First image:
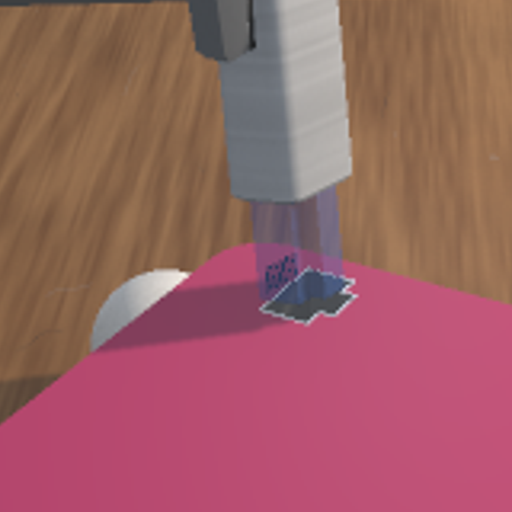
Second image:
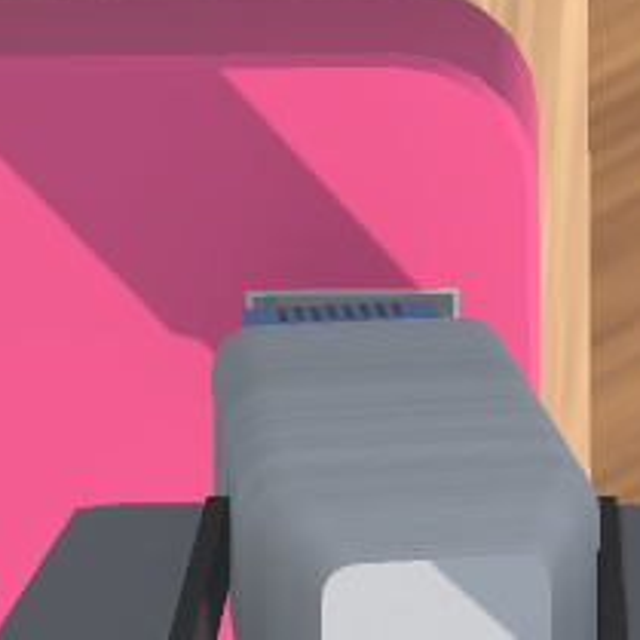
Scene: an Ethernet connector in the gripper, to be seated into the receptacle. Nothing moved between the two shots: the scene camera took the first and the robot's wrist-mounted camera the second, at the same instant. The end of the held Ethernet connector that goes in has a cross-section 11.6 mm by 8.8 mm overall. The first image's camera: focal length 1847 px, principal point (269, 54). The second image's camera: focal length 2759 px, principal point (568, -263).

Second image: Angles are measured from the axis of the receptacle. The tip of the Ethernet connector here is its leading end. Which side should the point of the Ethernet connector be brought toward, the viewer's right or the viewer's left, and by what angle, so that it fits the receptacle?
The viewer's right, 7°

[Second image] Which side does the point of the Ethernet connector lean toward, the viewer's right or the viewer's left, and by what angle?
The viewer's left, 7°

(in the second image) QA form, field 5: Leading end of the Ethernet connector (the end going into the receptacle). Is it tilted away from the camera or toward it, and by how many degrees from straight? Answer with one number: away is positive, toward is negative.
10°

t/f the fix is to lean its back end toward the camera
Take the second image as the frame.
false

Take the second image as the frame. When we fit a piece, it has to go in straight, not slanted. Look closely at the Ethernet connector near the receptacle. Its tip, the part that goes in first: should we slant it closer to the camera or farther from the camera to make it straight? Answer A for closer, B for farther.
A

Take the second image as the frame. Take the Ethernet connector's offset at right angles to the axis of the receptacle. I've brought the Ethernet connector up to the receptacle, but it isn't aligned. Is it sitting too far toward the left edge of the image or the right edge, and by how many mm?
The left edge, 1 mm

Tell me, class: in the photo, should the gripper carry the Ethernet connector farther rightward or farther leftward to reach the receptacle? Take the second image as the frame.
It should carry it farther rightward.

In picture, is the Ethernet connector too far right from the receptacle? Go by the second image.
No
